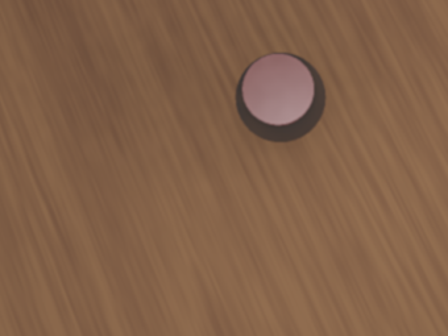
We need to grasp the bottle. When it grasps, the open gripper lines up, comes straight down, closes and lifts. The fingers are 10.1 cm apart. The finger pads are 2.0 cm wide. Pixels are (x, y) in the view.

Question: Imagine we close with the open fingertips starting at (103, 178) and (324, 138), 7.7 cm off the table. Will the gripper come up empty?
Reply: Yes.
